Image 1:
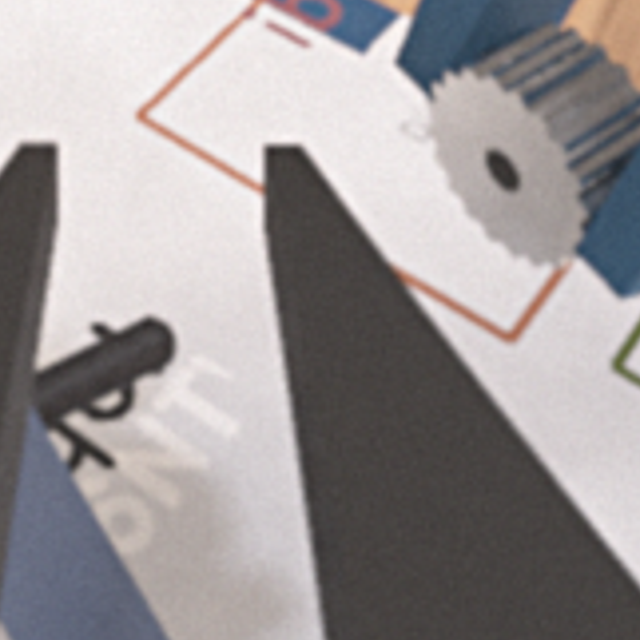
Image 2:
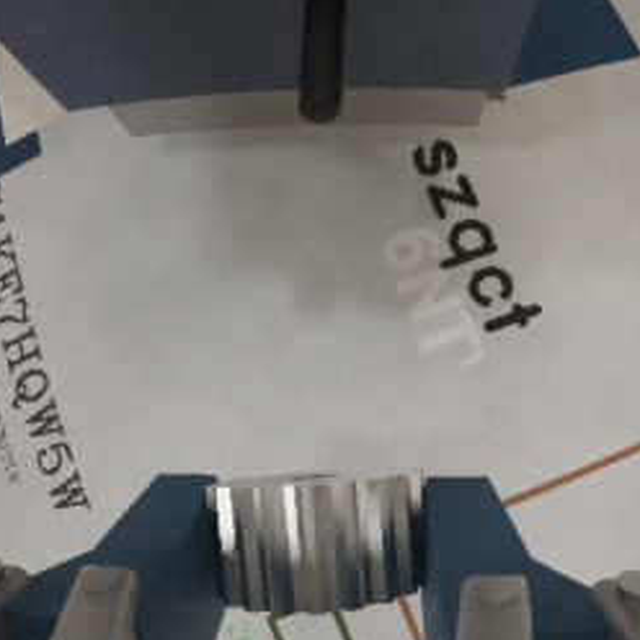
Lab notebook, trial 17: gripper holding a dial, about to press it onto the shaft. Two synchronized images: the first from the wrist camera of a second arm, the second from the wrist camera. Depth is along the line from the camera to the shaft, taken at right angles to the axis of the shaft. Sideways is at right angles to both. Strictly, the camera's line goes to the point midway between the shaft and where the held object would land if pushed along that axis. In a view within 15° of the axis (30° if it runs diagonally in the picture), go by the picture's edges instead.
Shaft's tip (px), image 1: [170, 334]
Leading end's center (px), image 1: [502, 170]
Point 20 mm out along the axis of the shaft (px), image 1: [301, 267]
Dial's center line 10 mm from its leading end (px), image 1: [553, 138]
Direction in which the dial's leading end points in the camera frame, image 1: [-0.82, 0.41, -0.40]
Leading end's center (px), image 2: [314, 477]
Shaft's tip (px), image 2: [320, 118]
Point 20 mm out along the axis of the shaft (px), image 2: [316, 241]
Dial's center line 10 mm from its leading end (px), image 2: [320, 545]
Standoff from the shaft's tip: 54 mm
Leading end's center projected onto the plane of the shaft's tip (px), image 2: [320, 122]
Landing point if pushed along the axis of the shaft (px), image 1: [170, 340]
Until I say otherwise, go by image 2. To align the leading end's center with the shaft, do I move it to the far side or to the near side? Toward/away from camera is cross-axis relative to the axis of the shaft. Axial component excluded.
Near side
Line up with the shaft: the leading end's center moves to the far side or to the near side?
Near side
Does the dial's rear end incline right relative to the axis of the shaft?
Yes
